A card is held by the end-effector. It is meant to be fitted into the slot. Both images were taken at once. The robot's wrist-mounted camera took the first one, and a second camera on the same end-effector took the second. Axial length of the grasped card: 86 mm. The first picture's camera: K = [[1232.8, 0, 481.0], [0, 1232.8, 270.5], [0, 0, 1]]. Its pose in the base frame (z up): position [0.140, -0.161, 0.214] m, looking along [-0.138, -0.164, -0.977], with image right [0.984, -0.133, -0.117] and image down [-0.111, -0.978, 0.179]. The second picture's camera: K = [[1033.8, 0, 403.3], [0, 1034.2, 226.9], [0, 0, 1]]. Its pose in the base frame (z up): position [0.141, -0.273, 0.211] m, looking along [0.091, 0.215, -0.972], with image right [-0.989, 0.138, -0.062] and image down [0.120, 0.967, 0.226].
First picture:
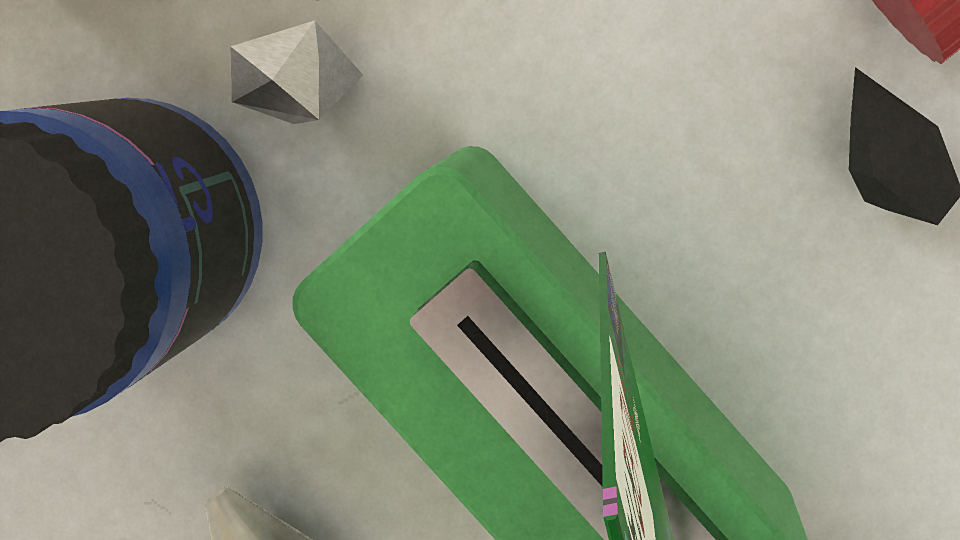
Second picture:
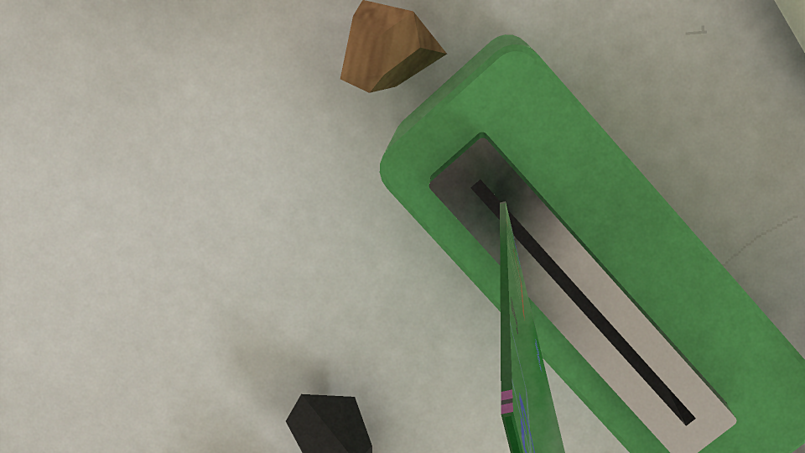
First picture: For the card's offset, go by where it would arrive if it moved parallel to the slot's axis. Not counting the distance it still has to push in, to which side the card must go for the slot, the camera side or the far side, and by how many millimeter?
To the far side, 6.6 mm.
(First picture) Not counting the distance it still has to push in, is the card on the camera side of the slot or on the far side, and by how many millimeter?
On the camera side, 6.6 mm.
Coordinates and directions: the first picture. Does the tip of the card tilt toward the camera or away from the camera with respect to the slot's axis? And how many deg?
1.3 degrees toward
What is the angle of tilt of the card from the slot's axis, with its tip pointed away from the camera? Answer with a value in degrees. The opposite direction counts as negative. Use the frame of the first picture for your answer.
-1.3
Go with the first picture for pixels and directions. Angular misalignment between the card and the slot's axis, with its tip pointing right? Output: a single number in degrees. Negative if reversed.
-1.6
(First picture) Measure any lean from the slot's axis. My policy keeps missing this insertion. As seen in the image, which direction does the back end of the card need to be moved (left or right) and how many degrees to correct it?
Left, 1.6 degrees
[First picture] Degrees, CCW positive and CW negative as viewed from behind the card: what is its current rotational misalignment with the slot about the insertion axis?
-28.0°
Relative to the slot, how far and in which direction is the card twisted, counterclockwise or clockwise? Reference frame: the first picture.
It's twisted 28.0° clockwise.
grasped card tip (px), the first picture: (648, 446)
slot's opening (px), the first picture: (590, 463)
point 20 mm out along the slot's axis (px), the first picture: (586, 515)
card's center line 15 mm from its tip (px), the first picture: (653, 488)
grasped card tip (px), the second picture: (541, 365)
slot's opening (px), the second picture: (585, 305)
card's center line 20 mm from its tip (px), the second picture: (547, 413)
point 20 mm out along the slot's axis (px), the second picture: (600, 345)
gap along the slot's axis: 11.2 mm
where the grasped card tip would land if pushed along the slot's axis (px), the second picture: (537, 341)
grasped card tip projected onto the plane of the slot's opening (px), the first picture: (647, 421)
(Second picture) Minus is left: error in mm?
-9.4 mm
